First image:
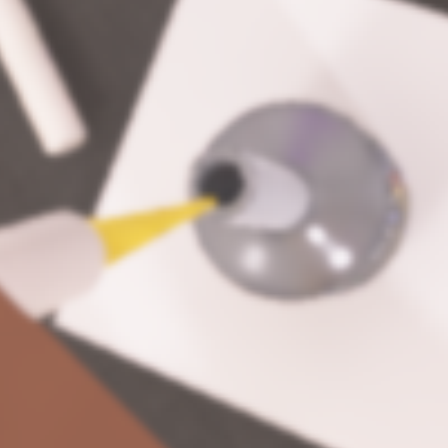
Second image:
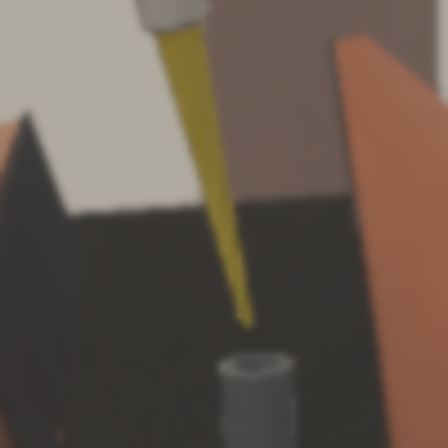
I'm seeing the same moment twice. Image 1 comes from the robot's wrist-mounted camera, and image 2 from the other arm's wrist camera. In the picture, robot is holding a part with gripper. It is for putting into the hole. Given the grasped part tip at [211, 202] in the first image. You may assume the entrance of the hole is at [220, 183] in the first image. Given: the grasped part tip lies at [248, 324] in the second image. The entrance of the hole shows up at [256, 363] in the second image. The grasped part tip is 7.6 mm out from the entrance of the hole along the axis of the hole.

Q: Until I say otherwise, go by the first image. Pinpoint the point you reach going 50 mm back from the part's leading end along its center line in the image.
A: [69, 254]

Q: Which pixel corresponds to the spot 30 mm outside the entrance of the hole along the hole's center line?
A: [172, 171]

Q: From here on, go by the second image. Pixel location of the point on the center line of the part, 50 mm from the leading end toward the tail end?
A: [176, 27]

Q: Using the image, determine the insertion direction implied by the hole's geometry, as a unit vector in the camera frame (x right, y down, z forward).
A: [0.03, 1.00, 0.08]

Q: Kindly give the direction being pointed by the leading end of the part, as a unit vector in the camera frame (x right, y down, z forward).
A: [0.21, 0.96, 0.19]

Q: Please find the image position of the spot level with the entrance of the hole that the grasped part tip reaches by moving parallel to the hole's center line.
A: [249, 369]

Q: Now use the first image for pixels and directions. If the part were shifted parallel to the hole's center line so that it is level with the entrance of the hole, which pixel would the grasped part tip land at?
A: [221, 204]

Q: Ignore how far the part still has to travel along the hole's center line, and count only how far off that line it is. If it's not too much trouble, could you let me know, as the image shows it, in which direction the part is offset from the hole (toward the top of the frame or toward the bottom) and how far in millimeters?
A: Toward the bottom of the frame, 3.4 mm

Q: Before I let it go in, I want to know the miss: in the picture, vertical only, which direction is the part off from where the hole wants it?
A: Down

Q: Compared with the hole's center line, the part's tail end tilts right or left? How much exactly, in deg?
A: left, 7 degrees

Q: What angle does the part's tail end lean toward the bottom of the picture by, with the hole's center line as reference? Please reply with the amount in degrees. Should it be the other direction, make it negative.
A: +10

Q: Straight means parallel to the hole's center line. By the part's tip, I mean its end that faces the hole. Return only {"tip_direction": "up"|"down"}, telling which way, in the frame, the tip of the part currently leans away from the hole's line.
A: {"tip_direction": "up"}

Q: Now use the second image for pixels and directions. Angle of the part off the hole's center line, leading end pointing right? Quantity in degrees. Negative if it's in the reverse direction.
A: +11
